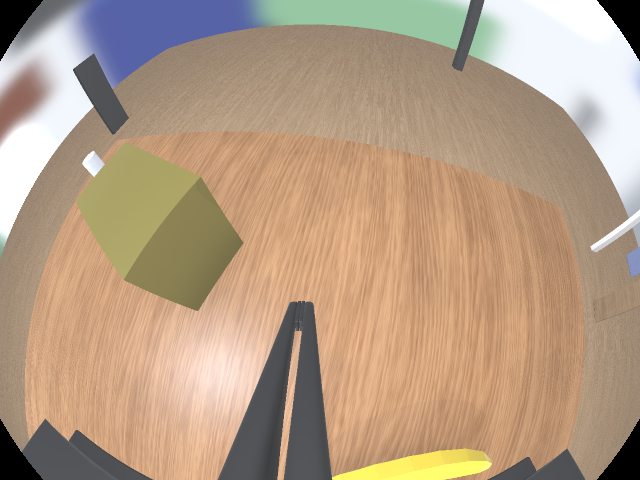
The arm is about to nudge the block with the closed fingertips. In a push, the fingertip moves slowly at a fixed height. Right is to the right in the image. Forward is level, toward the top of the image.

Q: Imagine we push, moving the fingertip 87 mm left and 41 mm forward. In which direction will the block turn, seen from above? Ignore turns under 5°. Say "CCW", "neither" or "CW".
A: neither

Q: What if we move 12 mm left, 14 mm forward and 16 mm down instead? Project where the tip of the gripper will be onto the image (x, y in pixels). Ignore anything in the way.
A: (284, 285)

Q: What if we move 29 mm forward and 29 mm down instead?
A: (306, 269)
